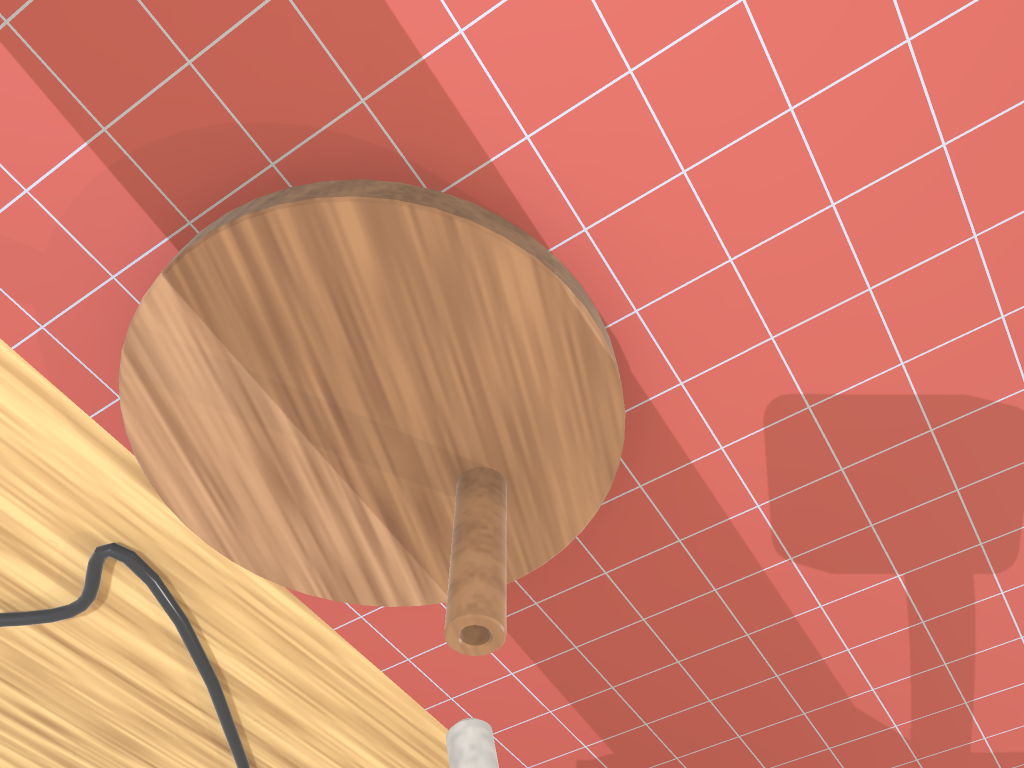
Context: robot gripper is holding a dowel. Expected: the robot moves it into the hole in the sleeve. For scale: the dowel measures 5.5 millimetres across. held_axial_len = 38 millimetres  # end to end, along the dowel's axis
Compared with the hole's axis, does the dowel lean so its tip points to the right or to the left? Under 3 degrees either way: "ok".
left
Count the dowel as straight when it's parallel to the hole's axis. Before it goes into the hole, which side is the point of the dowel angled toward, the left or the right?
It's angled toward the left.
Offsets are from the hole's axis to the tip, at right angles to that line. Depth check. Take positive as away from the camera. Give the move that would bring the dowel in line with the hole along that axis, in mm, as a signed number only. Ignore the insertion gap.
+38.1
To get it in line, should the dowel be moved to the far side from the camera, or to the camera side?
To the far side from the camera, 38.1 mm.
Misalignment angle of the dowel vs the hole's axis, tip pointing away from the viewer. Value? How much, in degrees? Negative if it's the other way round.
3
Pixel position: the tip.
(468, 728)
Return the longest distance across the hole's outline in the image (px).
31 px
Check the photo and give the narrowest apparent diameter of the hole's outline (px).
21 px
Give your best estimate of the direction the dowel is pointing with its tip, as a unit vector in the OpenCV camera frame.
[-0.18, -0.50, 0.85]
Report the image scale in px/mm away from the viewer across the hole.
3.5
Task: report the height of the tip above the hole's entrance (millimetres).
44.5 mm
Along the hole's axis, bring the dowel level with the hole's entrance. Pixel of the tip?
(479, 483)
